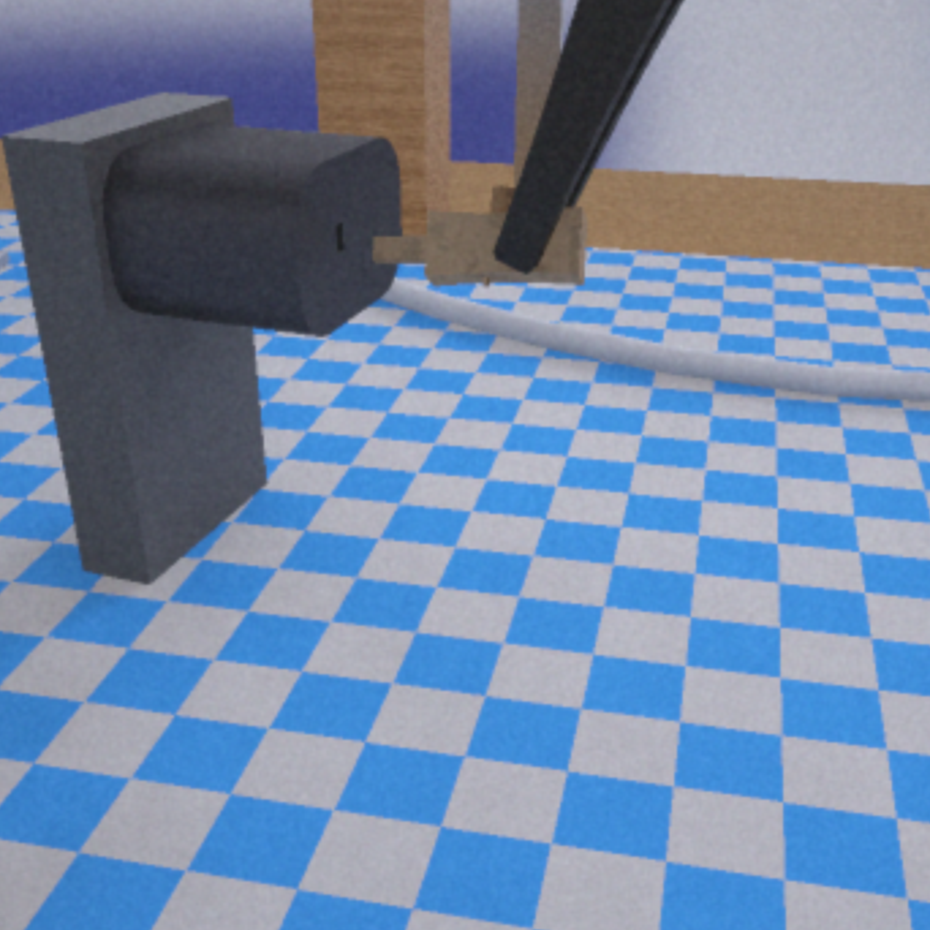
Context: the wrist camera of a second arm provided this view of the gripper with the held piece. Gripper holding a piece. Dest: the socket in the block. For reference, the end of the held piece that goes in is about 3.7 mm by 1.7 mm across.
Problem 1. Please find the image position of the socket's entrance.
(339, 238)

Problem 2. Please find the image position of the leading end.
(375, 250)

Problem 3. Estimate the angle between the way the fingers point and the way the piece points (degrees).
64

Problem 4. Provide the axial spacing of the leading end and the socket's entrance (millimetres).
5.0

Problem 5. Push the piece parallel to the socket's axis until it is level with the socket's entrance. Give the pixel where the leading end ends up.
(345, 247)

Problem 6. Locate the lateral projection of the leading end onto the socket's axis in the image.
(369, 241)

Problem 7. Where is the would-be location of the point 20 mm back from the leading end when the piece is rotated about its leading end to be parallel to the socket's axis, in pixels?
(498, 263)

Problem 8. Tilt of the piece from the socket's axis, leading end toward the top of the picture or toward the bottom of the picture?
down

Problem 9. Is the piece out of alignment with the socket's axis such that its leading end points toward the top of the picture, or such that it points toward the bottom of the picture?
down

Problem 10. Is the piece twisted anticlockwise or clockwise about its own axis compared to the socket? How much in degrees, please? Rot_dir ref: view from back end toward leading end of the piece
Unclear from this view: somewhere between 53° clockwise and 3° clockwise. A closer look or another angle would help.

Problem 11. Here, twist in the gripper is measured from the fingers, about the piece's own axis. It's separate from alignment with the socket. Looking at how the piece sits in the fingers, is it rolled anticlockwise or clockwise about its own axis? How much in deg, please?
Unclear from this view: somewhere between 51° clockwise and 0°. I'd look again from closer, or from another side.

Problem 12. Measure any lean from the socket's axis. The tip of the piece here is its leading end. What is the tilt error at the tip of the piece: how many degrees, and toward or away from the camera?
5° toward the camera

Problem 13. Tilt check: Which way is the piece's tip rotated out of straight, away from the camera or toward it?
The tip is rotated 5° toward the camera.

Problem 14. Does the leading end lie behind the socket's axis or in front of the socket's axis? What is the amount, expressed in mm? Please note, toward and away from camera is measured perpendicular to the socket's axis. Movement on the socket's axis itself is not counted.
2.2 mm behind

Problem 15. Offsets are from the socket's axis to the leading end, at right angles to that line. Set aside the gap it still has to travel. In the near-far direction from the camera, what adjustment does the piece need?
Move it nearer the camera.
